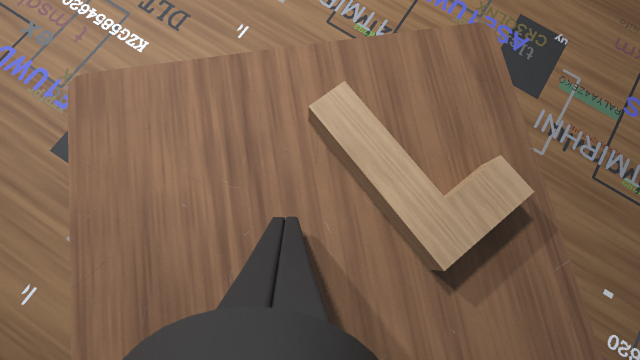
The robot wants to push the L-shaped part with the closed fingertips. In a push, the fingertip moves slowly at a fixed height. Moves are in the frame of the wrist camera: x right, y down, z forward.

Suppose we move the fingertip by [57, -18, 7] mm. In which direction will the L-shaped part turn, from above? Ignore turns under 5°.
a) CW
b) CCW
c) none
c
